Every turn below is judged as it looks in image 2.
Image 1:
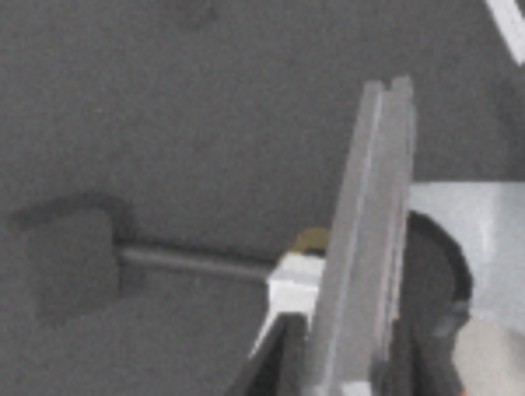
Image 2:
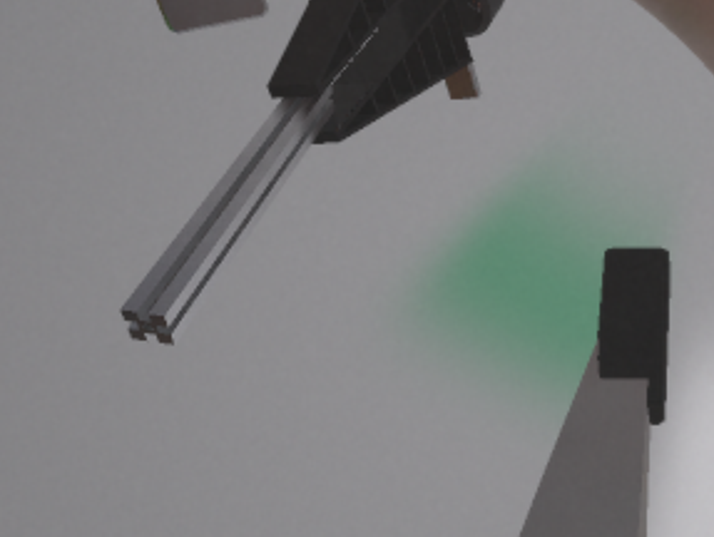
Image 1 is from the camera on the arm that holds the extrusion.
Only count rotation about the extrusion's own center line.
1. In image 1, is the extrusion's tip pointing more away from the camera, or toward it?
Away

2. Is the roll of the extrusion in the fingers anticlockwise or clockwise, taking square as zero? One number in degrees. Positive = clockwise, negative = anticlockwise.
+15
